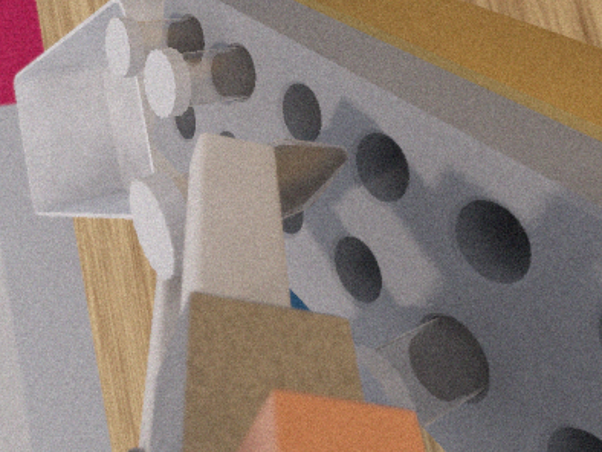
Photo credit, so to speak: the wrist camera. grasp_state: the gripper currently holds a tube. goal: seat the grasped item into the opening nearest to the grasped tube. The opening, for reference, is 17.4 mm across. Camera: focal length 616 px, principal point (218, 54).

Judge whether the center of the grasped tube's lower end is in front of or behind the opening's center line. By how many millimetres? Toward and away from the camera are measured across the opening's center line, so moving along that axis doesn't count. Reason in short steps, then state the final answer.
Tip at (343, 154), opening at (378, 168)
Gap along the axis ≈ 9.2 mm
Pushed straight in, it lands at (370, 147)
Its miss has a component of 1.2 px away from the viewer
Scale that way ≈ 2.86 px/mm
Offset = 1.2 / 2.86 = 0.4 mm
=> Behind, 0.4 mm
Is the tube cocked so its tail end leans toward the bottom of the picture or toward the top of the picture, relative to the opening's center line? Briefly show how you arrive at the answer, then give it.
Tip at (343, 154)
50 mm back along its center line: (156, 226)
If it were straight, that would be at (158, 200)
The difference has a component of 24.4 px toward the bottom of the picture
At about 5.1 px/mm, that's 24.4 / 5.1 = 4.8 mm
Its tail end leans asin(4.8 / 50) = 6° that way, so its tip points toward the top of the picture
=> Down
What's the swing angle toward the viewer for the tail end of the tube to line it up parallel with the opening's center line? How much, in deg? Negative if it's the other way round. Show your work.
If it were straight, the tube would be seen about 48° from end-on
It's seen about 54° from end-on
Its tail end leans 54 - 48 = 6° away from the viewer, so its tip points toward the viewer
=> 6
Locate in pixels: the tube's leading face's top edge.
(340, 145)
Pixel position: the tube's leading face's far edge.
(338, 155)
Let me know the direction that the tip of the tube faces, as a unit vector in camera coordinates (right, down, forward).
[0.86, -0.22, 0.47]
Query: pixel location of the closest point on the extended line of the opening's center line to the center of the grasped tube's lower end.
(351, 175)
